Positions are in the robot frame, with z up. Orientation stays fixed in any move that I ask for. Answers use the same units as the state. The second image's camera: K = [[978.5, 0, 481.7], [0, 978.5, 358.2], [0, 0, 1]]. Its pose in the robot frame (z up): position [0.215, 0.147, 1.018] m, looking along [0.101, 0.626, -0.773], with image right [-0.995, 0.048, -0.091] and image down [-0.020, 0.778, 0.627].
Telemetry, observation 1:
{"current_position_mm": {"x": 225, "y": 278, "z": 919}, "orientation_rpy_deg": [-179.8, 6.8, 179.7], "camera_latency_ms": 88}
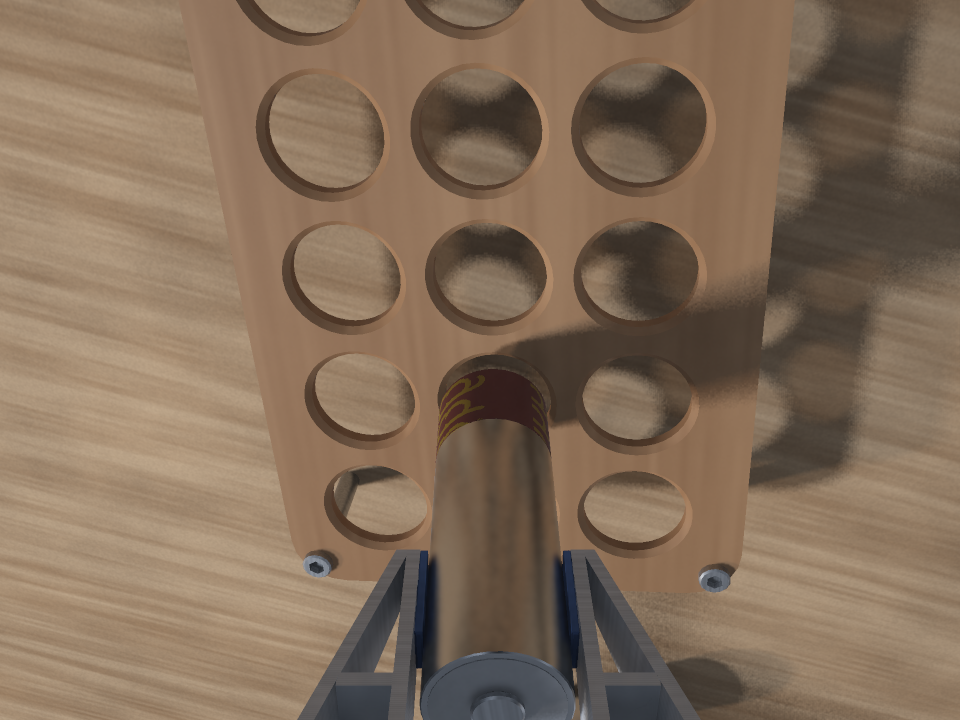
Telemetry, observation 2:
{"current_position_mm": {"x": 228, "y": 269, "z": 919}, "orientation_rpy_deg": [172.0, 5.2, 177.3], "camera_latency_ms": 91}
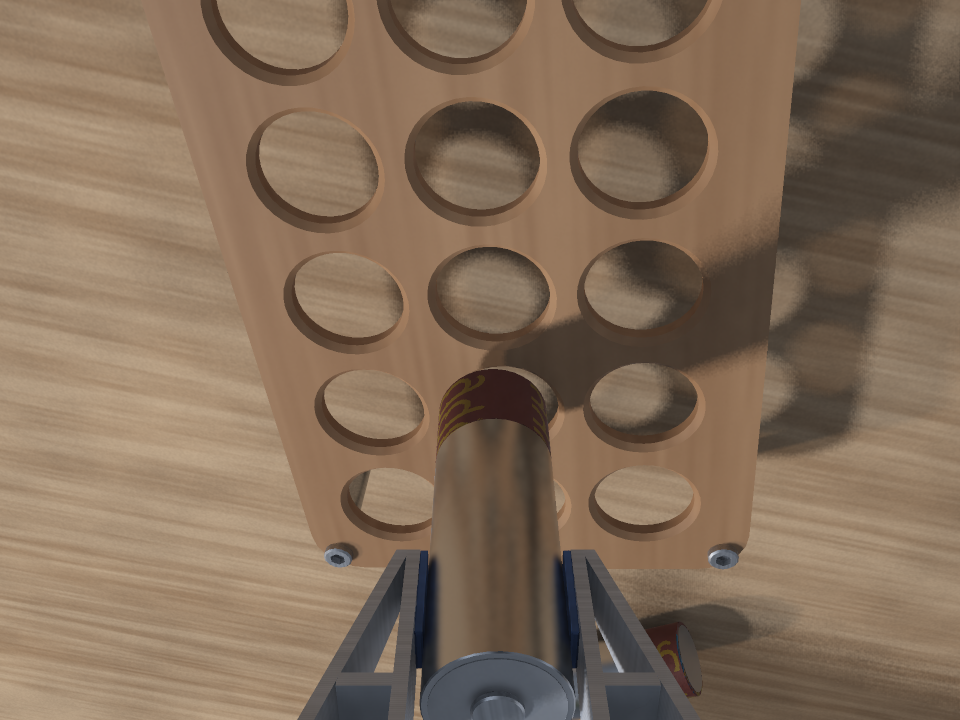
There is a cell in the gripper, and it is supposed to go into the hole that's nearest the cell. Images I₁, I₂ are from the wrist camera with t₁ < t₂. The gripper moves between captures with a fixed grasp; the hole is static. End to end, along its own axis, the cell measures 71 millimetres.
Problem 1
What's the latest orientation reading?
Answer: [172.0, 5.2, 177.3]
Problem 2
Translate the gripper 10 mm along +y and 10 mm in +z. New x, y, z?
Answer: {"x": 228, "y": 279, "z": 929}
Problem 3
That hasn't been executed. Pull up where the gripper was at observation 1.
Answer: {"x": 225, "y": 278, "z": 919}
